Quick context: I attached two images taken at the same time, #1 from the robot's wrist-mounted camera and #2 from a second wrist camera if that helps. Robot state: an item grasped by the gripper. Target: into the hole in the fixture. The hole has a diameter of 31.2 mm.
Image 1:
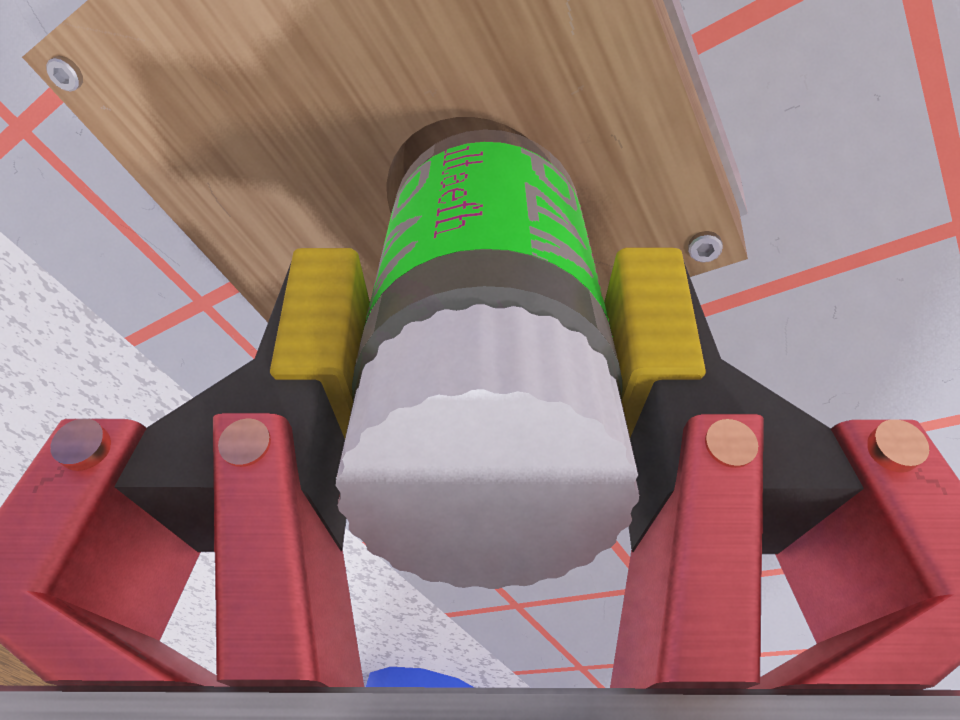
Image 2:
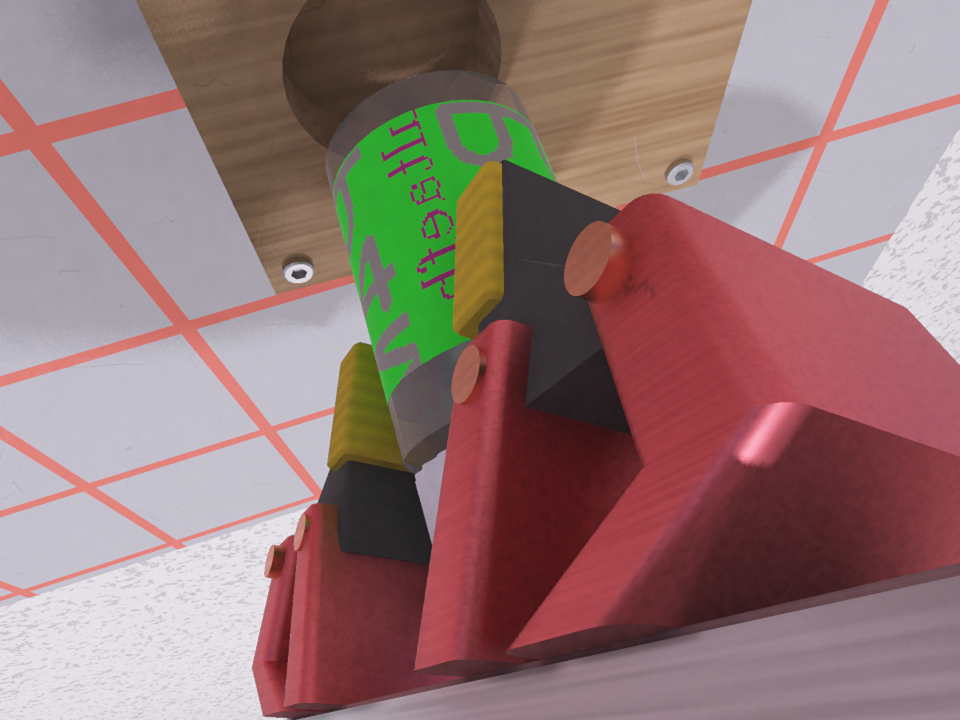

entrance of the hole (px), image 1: (473, 204)
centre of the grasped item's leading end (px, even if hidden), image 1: (486, 215)
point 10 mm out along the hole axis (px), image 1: (462, 236)
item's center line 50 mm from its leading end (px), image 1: (487, 442)
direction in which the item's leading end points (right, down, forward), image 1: [0.01, -0.62, 0.78]
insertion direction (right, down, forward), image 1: [0.18, -0.68, 0.71]
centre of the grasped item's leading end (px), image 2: (426, 142)
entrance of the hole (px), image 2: (396, 73)
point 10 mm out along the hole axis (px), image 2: (413, 116)
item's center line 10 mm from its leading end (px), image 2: (445, 199)
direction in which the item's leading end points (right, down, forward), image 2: [-0.29, -0.89, 0.36]
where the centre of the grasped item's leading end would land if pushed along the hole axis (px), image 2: (410, 103)
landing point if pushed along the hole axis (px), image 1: (496, 187)
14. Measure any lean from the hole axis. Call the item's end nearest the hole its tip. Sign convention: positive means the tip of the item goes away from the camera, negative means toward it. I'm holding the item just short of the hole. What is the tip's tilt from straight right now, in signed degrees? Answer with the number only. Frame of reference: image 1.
8
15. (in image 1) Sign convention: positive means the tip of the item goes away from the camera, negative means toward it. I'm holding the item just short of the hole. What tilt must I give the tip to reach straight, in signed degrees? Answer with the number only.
-8
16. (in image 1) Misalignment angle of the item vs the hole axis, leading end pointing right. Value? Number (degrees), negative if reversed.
-8
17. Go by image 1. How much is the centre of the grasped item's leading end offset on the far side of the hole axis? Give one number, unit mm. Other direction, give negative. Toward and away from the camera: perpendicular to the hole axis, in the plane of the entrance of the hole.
-4.7
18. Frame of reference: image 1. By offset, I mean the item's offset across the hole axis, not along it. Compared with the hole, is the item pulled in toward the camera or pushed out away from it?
Pulled in
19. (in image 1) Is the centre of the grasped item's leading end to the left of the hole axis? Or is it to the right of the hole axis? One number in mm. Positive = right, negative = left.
2.6
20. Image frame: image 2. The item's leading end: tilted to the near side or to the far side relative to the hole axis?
near side
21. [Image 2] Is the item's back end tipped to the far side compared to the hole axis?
yes
